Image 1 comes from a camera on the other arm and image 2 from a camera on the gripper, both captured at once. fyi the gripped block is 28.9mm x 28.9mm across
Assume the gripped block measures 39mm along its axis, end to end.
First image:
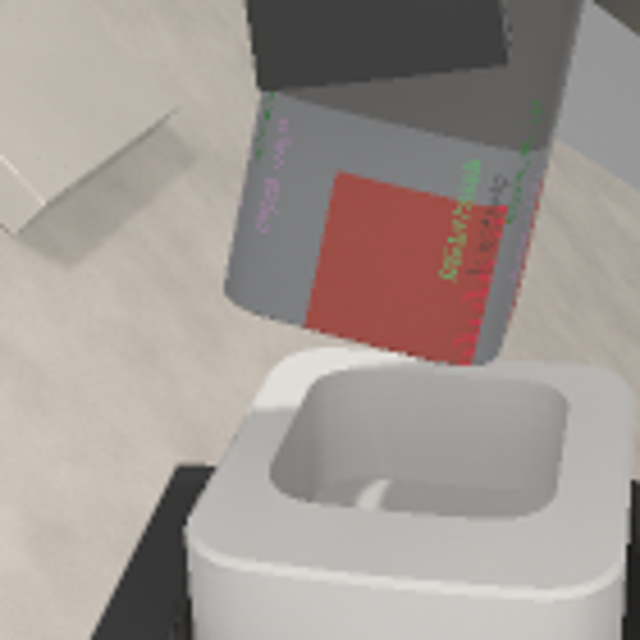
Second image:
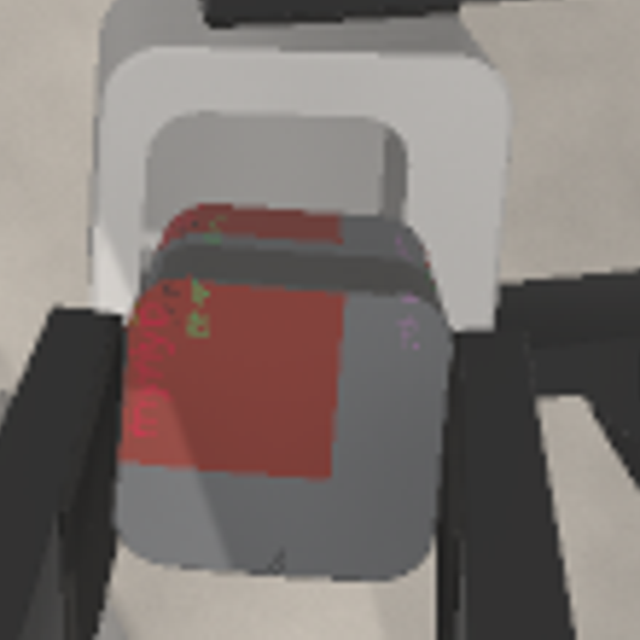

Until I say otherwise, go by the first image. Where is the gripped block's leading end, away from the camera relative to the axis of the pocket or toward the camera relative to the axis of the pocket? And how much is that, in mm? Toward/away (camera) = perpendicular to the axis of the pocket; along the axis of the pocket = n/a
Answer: away, 0.8 mm

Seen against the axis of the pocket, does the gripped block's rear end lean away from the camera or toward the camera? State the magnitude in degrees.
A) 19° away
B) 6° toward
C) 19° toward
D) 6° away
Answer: D

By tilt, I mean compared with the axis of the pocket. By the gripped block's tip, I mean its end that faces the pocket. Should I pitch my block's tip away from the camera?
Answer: Yes.
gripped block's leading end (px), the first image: [376, 297]
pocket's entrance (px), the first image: [424, 438]
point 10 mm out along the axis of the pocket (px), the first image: [424, 362]
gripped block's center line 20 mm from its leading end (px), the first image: [413, 125]
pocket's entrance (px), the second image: [273, 233]
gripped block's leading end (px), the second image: [287, 333]
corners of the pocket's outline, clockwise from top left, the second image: [149, 108], [412, 117], [392, 347], [136, 342]
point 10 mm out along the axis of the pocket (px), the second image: [282, 265]
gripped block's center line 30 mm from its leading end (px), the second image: [283, 408]
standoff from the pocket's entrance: 17.9 mm
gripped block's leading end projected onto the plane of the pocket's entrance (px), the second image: [271, 272]
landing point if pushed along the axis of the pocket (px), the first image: [378, 434]

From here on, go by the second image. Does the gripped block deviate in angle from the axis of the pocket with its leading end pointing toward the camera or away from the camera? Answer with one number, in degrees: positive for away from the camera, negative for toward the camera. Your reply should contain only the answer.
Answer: 12

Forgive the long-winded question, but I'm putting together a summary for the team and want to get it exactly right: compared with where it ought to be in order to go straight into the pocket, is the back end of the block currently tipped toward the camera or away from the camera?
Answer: Toward
